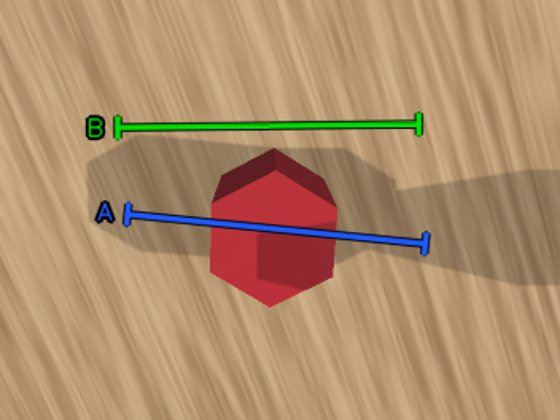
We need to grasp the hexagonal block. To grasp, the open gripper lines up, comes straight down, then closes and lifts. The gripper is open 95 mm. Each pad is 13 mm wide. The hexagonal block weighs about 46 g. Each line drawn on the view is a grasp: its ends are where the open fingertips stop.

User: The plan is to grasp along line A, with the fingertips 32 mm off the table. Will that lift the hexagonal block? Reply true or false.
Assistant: true
